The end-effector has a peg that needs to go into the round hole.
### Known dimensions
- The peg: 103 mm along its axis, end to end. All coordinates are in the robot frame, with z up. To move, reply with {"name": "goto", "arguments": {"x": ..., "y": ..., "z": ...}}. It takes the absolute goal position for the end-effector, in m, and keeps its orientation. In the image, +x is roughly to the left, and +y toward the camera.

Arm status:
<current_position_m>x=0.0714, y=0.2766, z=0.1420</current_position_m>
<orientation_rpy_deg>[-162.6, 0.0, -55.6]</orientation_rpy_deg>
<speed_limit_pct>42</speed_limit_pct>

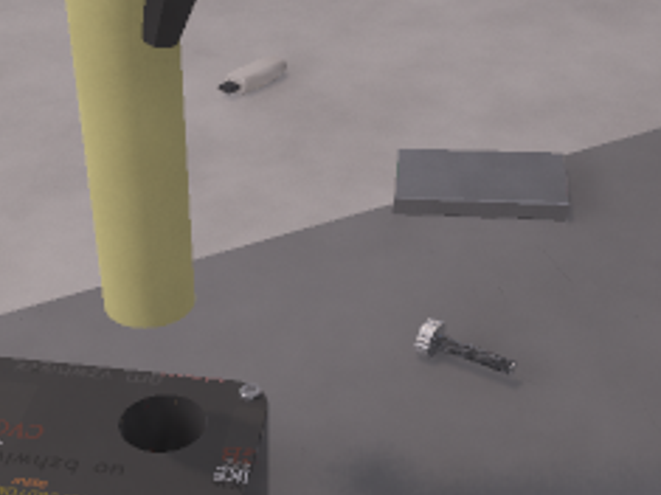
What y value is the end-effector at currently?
0.2766 m
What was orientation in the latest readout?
[-162.6, 0.0, -55.6]
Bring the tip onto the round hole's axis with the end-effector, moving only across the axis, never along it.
{"name": "goto", "arguments": {"x": 0.0710, "y": 0.2764, "z": 0.1420}}
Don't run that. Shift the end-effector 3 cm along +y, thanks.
{"name": "goto", "arguments": {"x": 0.0714, "y": 0.3066, "z": 0.1420}}
